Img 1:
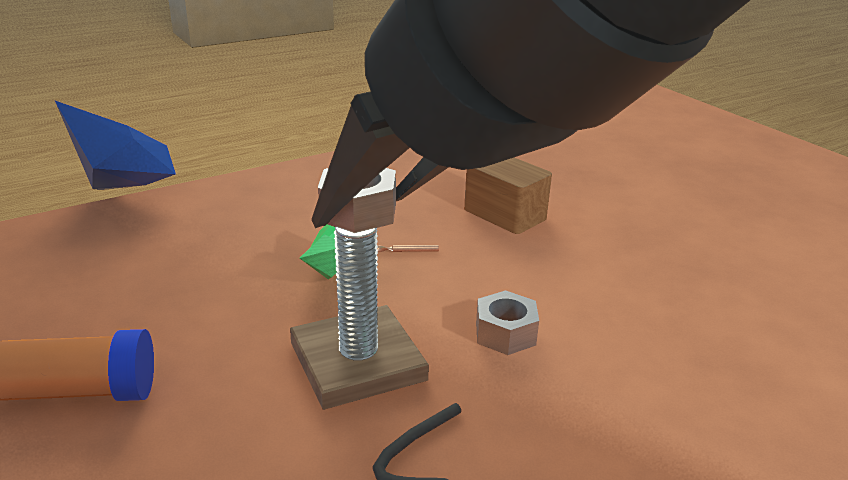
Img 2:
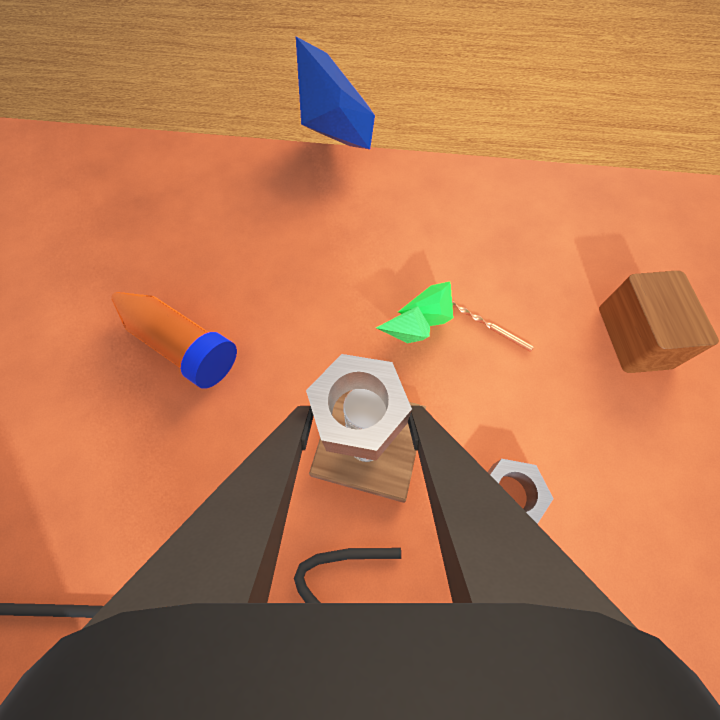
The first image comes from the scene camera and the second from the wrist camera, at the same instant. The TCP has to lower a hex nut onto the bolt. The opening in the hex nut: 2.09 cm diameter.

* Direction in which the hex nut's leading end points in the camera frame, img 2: [0.03, 0.42, 0.91]
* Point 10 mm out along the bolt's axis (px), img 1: (355, 206)
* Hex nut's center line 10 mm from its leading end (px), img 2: (358, 406)
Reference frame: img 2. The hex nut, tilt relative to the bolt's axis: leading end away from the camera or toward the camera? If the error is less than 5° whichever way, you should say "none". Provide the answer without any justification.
none
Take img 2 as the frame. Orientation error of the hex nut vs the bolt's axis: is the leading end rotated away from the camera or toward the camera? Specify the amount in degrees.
0°
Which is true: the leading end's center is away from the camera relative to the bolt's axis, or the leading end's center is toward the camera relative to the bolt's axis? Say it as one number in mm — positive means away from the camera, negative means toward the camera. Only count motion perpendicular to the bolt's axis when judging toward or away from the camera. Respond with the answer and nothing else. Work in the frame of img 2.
-7
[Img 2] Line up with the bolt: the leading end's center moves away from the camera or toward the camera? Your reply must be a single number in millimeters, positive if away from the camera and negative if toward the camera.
7
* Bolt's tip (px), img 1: (355, 226)
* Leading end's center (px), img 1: (359, 213)
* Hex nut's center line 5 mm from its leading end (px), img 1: (358, 203)
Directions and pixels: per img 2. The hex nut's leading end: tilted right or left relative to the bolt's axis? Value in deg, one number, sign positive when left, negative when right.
-1
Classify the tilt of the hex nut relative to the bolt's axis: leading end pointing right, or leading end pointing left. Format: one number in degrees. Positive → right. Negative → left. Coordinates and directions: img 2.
1
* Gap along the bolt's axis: 10 mm
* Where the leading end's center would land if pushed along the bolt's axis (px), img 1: (359, 233)
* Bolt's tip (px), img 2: (366, 406)
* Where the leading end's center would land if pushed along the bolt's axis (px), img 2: (359, 422)
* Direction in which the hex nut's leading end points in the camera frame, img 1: [-0.01, 0.86, 0.50]
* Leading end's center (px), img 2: (359, 414)
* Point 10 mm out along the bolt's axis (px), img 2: (366, 398)
